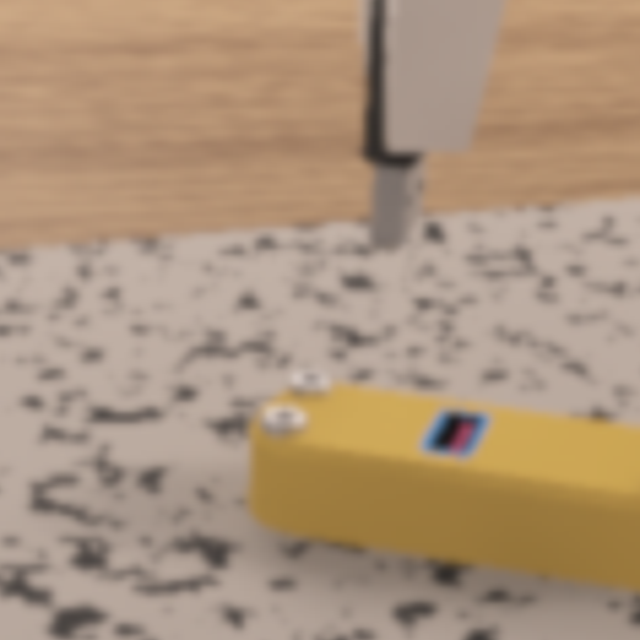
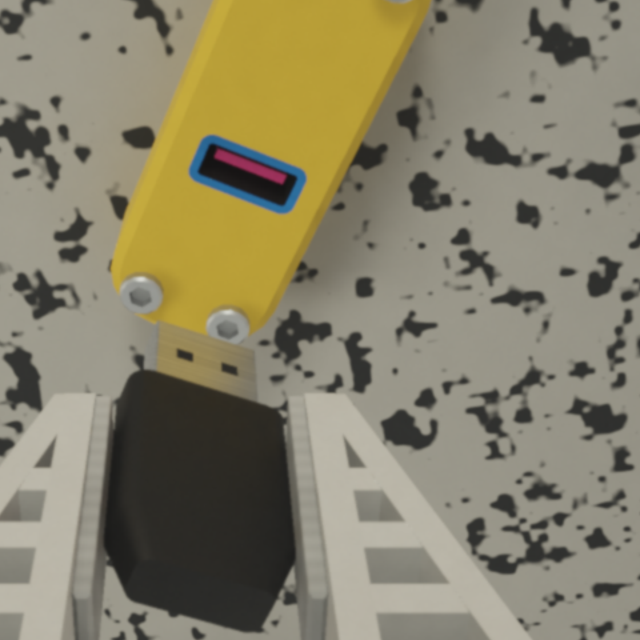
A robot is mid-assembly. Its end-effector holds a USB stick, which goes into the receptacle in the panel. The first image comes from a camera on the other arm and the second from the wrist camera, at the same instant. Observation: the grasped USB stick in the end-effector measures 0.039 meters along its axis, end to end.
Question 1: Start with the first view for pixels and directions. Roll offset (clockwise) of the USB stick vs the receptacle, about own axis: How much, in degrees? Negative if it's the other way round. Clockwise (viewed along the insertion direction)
-0.7
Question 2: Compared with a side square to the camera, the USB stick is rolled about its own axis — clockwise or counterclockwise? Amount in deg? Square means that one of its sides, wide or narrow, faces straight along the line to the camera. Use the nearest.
Hard to tell from this view: somewhere between 27.0 degrees clockwise and 1.0 degrees counterclockwise. I'd look again from closer, or from another side.
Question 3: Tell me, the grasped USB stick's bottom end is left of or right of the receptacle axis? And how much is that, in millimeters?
left, 9 mm
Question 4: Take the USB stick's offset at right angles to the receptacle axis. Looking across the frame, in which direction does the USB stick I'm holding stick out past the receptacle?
To the left.
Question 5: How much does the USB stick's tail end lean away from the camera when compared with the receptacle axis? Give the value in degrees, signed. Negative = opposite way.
-4.5
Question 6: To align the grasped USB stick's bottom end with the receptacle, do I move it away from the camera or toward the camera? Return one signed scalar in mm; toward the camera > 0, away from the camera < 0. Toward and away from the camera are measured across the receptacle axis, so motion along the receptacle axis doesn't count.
+2
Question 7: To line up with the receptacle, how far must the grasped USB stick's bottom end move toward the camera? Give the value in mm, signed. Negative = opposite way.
+2
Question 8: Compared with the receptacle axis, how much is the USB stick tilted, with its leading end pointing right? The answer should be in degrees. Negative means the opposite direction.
-1.5
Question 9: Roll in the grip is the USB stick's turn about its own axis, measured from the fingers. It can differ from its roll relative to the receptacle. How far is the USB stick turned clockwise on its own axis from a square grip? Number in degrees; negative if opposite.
+20.7
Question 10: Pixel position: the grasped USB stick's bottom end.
x=395, y=230
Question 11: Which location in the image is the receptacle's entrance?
x=455, y=432
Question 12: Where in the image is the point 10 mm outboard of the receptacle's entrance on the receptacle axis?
x=460, y=364
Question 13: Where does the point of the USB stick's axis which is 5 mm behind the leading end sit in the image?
x=398, y=195
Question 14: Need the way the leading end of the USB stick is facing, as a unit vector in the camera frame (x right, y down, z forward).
[-0.05, 0.87, 0.48]
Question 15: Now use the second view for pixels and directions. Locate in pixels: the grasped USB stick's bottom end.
x=200, y=349
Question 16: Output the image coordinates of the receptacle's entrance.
x=247, y=174
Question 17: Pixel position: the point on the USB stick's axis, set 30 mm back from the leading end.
x=200, y=526
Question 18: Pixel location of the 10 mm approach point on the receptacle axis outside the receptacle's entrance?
x=243, y=211
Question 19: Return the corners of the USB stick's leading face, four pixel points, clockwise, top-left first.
x=157, y=318, x=255, y=349, x=241, y=379, x=144, y=349
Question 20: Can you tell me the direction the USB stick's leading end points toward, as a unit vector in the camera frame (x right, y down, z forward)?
[0.00, -0.49, 0.87]
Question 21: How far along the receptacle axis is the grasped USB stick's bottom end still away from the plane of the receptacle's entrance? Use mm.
27 mm
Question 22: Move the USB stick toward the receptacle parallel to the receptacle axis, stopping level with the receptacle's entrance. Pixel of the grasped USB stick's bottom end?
x=216, y=233
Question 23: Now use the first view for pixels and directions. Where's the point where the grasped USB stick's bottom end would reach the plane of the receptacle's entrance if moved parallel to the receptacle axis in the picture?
x=386, y=421
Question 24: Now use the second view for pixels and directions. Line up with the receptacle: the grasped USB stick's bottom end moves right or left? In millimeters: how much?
right, 3 mm
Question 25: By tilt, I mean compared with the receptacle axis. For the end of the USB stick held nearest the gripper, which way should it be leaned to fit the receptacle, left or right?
left
